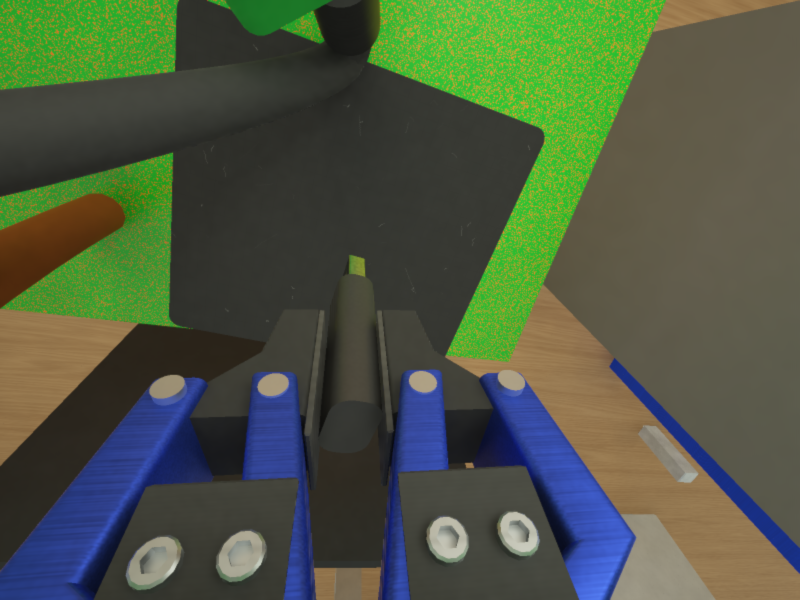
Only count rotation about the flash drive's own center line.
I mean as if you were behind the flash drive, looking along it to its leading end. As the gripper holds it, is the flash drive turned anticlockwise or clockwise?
Clockwise
